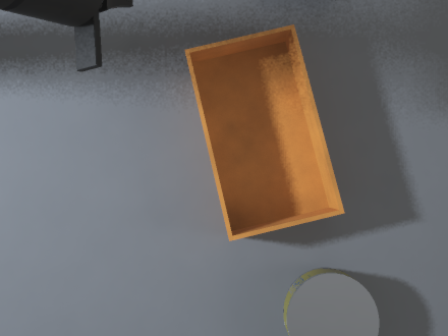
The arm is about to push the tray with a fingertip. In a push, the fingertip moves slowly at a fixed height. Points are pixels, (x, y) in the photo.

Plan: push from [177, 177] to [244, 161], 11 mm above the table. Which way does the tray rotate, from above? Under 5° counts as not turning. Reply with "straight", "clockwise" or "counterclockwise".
counterclockwise
